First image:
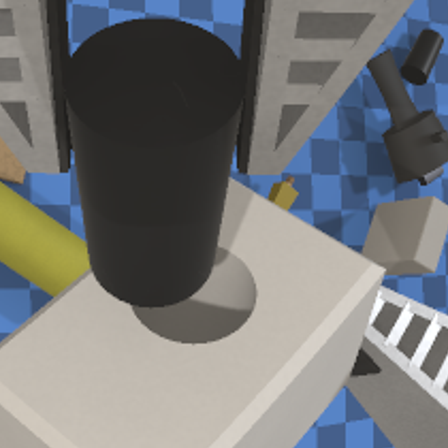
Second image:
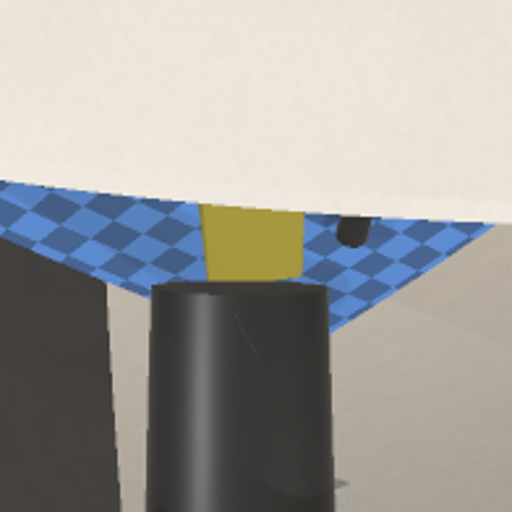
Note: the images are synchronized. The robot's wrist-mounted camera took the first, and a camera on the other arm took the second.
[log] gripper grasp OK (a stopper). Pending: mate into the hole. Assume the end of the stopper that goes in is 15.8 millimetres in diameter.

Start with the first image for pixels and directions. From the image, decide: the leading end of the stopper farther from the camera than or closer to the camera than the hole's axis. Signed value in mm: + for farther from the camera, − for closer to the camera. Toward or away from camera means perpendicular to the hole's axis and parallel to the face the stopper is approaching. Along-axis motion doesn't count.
-1
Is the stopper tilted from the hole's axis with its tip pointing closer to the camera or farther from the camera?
farther
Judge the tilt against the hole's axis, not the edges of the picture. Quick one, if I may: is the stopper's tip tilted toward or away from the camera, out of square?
Away
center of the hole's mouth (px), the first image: (192, 290)
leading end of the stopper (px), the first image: (151, 252)
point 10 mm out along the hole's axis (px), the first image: (195, 239)
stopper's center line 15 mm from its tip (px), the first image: (153, 175)
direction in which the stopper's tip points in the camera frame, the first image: [-0.01, 0.69, 0.72]
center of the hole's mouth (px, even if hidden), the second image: (203, 188)
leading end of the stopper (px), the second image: (239, 287)
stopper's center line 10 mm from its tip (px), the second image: (239, 401)
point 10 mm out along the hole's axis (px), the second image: (192, 308)
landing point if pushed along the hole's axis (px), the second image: (248, 190)
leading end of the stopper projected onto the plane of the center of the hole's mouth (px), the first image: (151, 294)
